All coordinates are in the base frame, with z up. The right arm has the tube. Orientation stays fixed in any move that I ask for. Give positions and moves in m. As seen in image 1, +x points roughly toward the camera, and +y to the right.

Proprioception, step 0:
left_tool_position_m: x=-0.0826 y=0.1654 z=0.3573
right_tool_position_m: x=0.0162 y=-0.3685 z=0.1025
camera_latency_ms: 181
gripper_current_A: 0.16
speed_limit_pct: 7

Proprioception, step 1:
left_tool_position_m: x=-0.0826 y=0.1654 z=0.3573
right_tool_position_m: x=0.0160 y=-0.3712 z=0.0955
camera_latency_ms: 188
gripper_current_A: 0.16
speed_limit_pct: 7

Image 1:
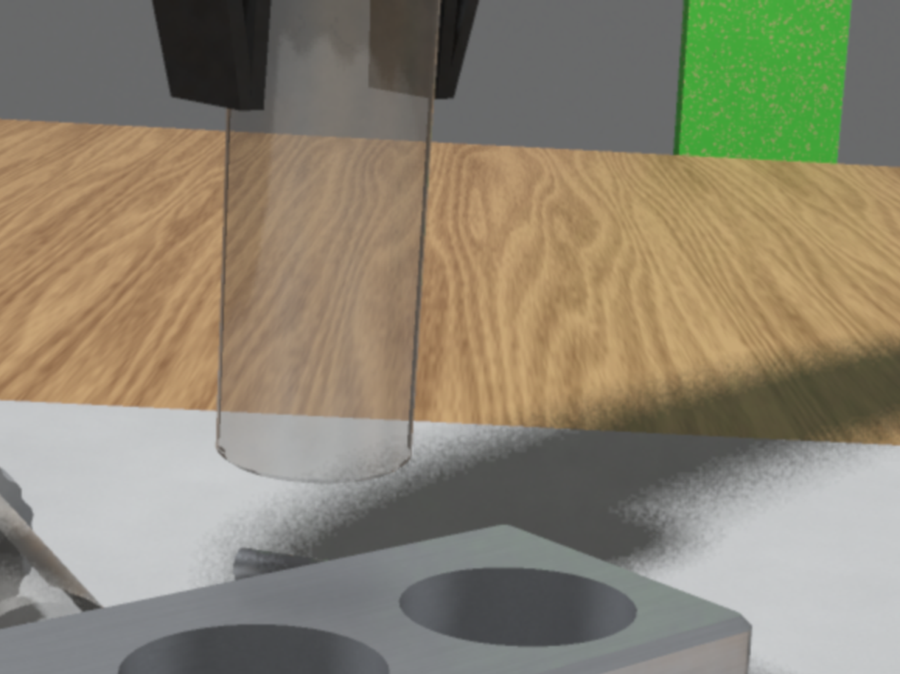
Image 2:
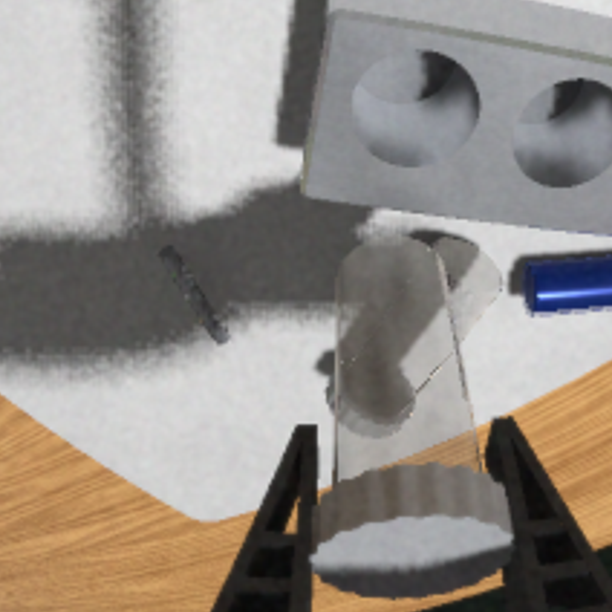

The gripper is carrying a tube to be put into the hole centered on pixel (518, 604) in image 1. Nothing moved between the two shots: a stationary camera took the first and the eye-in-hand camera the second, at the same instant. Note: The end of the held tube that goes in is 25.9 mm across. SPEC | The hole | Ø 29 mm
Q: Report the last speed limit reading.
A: 7%
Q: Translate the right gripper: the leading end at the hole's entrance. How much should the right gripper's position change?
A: x=0.0288 y=0.0271 z=-0.0099
